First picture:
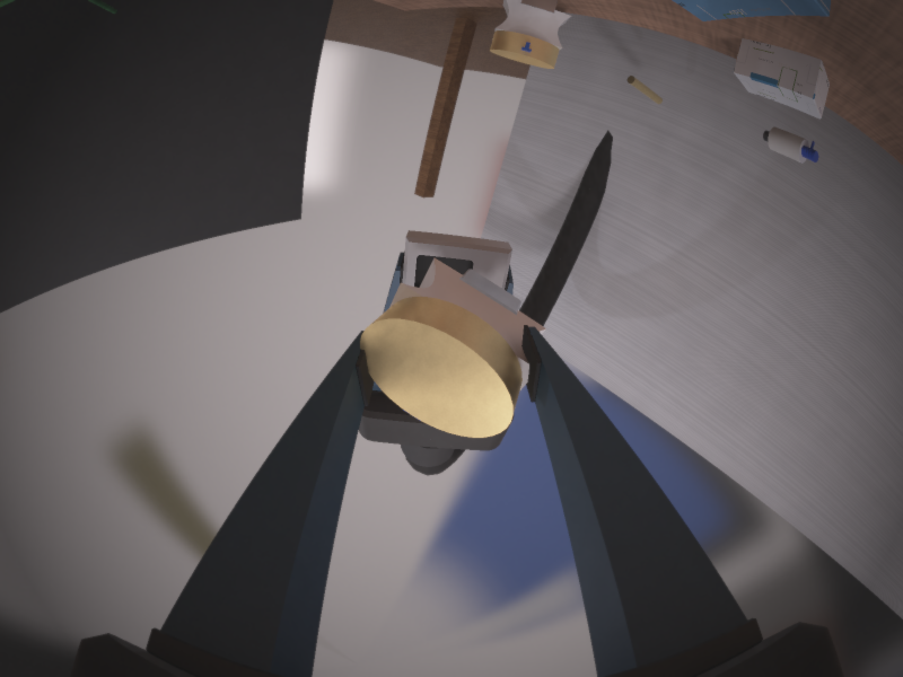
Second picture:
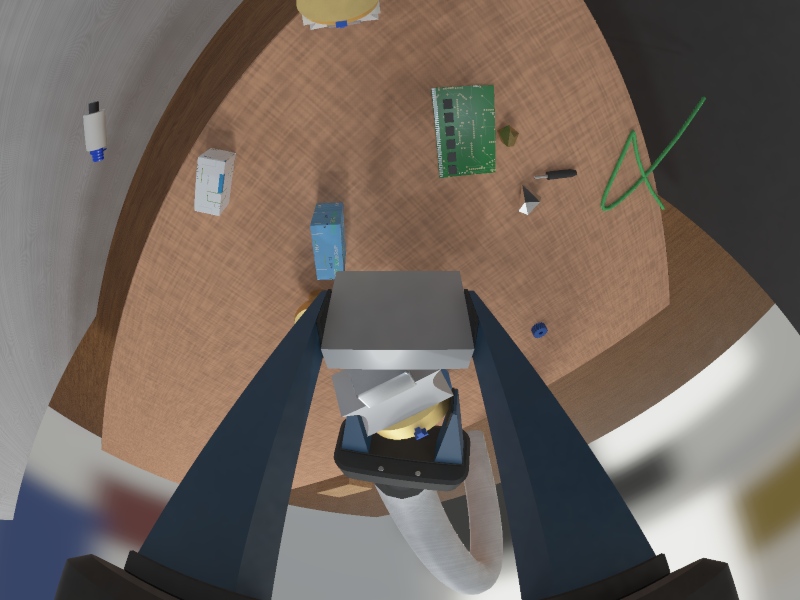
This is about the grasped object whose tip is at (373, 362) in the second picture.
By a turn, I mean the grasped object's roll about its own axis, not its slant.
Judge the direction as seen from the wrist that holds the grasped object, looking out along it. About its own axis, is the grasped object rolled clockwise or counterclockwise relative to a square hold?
Clockwise

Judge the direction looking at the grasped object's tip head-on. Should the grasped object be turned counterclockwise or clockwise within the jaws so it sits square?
Clockwise
